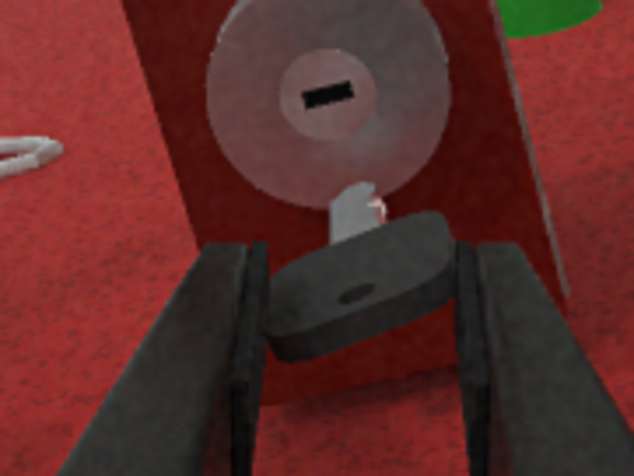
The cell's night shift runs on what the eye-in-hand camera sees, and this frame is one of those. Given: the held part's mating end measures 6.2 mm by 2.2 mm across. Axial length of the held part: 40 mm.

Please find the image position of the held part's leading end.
x=358, y=192

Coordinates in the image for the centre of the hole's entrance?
x=327, y=94

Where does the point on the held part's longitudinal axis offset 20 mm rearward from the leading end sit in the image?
x=360, y=252

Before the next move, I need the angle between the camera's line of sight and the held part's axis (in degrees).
19

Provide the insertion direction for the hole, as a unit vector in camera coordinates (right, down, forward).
[0.01, -0.25, 0.97]

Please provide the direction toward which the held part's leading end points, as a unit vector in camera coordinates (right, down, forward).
[-0.02, -0.21, 0.98]

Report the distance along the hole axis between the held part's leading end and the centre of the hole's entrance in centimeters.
0.71 cm

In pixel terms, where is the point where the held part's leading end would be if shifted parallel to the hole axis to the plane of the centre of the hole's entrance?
x=359, y=171

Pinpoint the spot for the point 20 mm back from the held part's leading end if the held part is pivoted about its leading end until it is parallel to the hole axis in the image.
x=356, y=260

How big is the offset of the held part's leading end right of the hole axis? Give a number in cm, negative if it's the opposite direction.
0.47

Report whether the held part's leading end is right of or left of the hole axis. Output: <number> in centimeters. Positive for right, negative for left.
0.47

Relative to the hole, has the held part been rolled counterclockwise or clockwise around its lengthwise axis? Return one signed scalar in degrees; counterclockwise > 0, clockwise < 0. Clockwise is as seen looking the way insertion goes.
7

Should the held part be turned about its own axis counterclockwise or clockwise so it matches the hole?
clockwise

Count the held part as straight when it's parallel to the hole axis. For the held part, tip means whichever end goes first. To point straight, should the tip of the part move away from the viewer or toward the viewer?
toward

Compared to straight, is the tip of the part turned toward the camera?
No

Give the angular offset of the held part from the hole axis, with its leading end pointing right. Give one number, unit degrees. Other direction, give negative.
-1

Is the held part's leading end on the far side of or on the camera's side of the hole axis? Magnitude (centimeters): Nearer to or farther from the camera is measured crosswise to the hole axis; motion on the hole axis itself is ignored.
1.00 cm to the far side

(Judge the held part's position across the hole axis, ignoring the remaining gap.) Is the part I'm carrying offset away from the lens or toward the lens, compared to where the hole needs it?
It's offset away from the lens.

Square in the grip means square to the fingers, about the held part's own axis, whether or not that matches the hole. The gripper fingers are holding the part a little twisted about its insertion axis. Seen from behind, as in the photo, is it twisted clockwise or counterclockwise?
Counterclockwise

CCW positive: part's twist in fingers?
+22°
